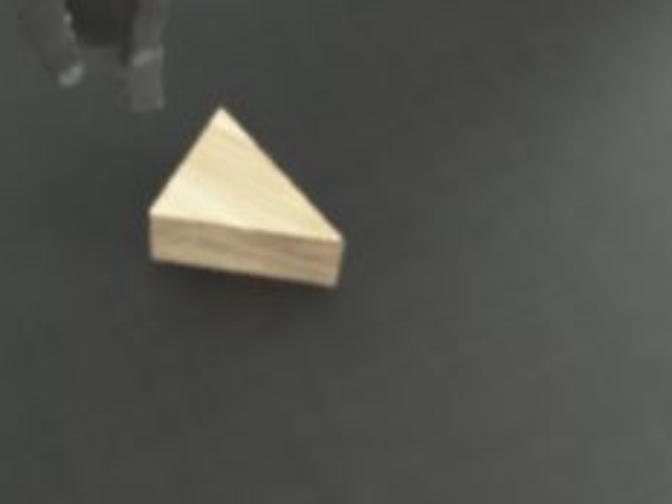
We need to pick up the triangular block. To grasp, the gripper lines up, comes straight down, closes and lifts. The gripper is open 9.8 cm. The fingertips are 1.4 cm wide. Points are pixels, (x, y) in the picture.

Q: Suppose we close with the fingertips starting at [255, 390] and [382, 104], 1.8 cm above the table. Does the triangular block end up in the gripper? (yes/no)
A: yes
